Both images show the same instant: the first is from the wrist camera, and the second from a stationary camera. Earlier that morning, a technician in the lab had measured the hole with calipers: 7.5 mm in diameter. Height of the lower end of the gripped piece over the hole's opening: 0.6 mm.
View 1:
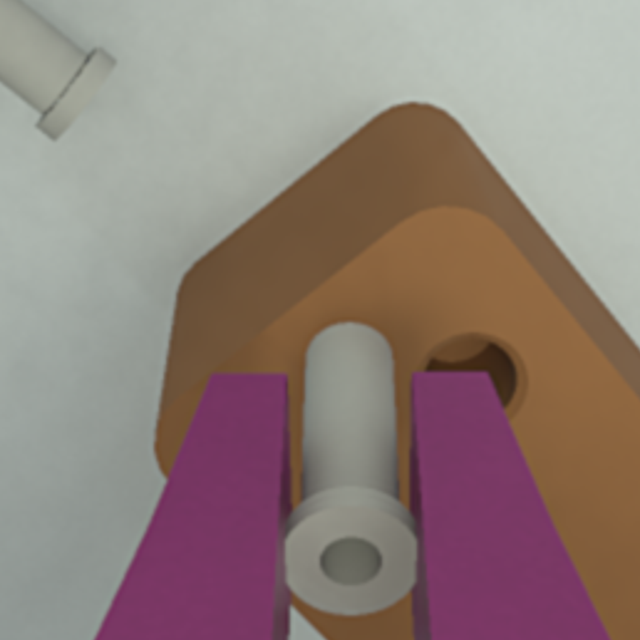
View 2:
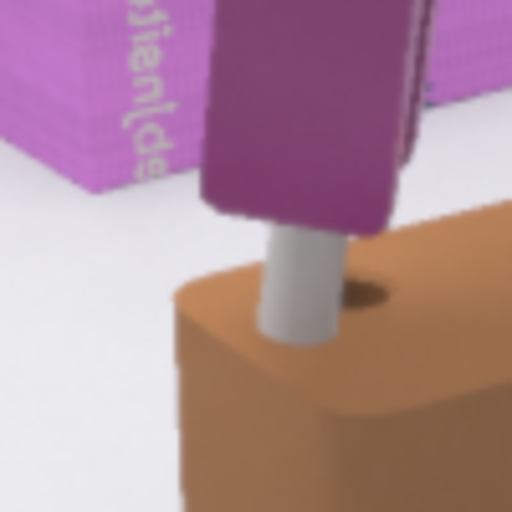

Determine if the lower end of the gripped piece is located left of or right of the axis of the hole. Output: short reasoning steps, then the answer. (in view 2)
Tip at [297, 326], hole at [346, 289]
Gap along the axis ≈ 0.6 mm
Pushed straight in, it lands at [297, 333]
Its miss has a component of 50.4 px left
Scale that way ≈ 11.89 px/mm
Offset = 50.4 / 11.89 = 4.2 mm
So: Left
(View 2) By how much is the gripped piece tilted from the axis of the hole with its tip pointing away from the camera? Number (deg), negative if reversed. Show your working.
If it were straight, the gripped piece would be seen about 66° from end-on
It's seen about 63° from end-on
Its tail end leans 66 - 63 = 3° toward the camera, so its tip points away from the camera
So: 3
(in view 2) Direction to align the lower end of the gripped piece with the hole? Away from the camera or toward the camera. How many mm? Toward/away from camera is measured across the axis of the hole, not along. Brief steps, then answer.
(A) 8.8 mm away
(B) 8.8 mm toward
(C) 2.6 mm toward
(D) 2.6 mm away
View 2: tip at [297, 326], hole at [346, 289]
View 1: tip at [349, 360], hole at [471, 385]
Let g be the gap along the axis, d the offset away from view 2's camera, and s the offset to the right in view 2
s ≈ -4.2 mm
In view 2 it looks -3.0 mm out along the axis: 0.92 g + 0.4 d = -3.0
In view 1 it looks -8.4 mm across the axis (right is positive): 1.0 d - 0.1 s = -8.4
Solving: g = 0.6 mm, d = -8.8 mm
So: A
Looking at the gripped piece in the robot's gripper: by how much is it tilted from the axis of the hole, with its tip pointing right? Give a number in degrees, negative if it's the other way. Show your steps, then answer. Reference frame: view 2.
Tip at [297, 326]
10 mm back along its center line: [310, 220]
If it were straight, that would be at [294, 216]
The difference has a component of 16.2 px right
At about 12.16 px/mm, that's 16.2 / 12.16 = 1.3 mm
Its tail end leans asin(1.3 / 10) = 7° that way, so its tip points left
So: -7
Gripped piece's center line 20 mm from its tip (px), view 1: [350, 519]
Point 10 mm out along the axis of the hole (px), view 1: [486, 443]
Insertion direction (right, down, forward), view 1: [-0.06, -0.44, 0.89]
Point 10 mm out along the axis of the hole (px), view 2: [344, 181]
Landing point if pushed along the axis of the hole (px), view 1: [349, 357]
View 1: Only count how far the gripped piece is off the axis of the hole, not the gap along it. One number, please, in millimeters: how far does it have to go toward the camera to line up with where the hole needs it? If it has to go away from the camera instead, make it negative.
-4.4 mm
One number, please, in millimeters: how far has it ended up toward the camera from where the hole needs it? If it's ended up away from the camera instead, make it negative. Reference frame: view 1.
+4.4 mm
